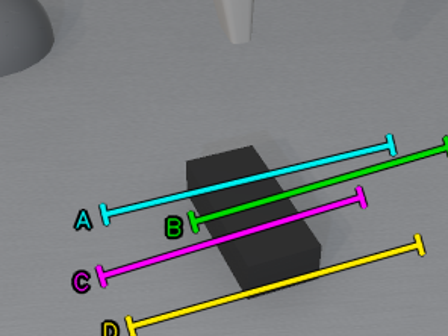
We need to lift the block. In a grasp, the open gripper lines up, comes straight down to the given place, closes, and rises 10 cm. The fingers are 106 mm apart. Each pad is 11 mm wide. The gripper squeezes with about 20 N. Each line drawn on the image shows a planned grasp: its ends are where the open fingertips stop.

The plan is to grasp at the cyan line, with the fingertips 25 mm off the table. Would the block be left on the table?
Yes
